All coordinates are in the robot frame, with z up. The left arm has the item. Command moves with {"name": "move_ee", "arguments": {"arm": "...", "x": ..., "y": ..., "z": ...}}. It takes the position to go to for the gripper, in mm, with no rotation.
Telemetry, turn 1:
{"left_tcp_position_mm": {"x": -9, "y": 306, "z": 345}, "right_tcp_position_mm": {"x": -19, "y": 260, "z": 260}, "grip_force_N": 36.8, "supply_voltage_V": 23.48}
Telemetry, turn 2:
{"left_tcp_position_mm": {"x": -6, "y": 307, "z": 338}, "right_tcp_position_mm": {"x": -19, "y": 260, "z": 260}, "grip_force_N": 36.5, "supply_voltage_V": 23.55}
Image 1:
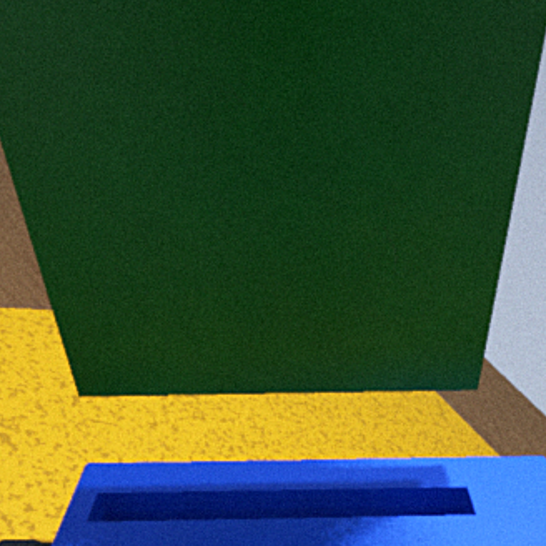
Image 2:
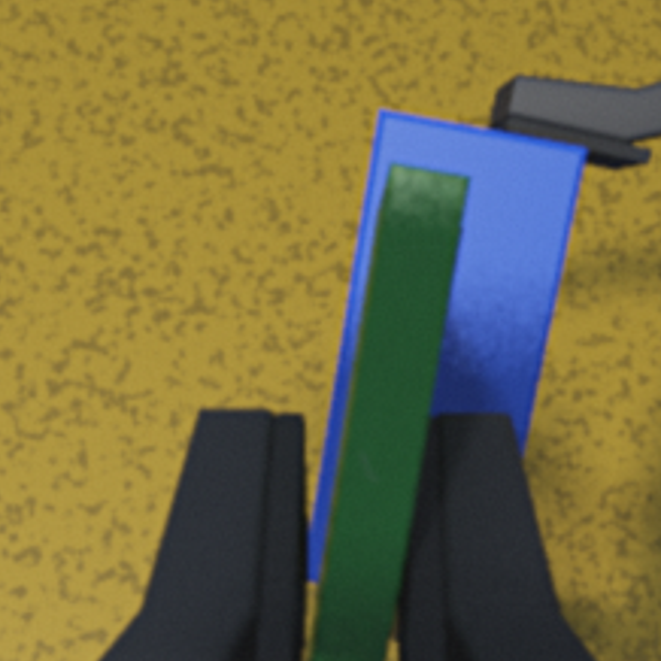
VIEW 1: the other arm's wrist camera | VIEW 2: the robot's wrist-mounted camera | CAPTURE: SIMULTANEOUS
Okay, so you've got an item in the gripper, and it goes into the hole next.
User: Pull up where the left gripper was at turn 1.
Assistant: {"x": -9, "y": 306, "z": 345}
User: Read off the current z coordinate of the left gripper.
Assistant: 338 mm
